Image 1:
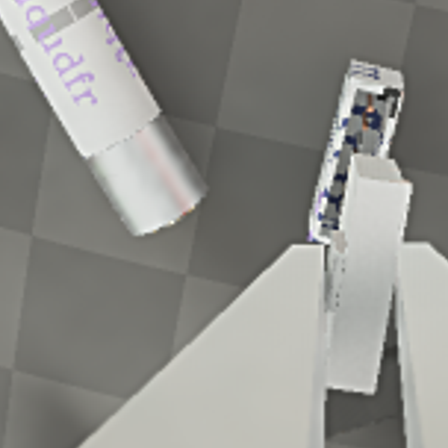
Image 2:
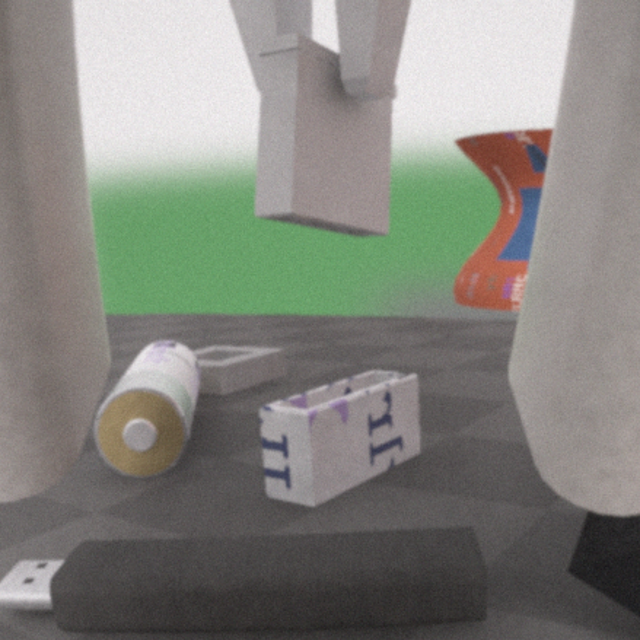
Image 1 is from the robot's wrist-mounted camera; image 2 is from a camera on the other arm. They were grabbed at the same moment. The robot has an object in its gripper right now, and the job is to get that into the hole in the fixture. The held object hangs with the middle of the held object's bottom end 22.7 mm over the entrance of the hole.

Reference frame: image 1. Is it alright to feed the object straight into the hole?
No. Tilt the object's rear end 2° to the left and 8° further from the camera, pivoting on its leading end. Roll it 4° clockwise, as seen from its rear end. Shift the object 3.1 mm nearer to the camera. Then slide it straight in.

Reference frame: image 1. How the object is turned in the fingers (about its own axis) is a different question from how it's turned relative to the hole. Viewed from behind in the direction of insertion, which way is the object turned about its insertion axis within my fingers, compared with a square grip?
Clockwise

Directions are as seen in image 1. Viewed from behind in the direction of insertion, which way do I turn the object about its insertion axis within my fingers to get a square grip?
Anticlockwise

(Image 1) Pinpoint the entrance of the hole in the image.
[355, 167]

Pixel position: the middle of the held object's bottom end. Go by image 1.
[357, 242]

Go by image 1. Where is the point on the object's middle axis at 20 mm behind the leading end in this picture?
[365, 281]

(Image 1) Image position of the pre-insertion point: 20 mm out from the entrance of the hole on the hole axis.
[356, 213]

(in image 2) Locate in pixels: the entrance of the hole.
[344, 388]

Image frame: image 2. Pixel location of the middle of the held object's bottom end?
[326, 227]

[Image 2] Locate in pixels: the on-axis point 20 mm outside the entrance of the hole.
[336, 246]

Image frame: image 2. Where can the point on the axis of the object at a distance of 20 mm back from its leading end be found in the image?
[332, 83]

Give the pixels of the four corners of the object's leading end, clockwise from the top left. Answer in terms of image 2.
[254, 217], [291, 215], [388, 236], [355, 237]

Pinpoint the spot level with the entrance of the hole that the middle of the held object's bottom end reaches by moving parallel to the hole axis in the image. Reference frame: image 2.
[336, 393]

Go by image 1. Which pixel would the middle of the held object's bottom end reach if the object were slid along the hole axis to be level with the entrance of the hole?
[356, 187]

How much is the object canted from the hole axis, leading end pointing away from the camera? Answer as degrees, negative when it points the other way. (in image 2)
-7

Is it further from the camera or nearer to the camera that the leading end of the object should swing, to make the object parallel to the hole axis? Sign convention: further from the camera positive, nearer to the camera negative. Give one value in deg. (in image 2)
+7

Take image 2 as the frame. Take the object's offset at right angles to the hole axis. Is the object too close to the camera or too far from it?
Too close

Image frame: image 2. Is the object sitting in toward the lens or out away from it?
in
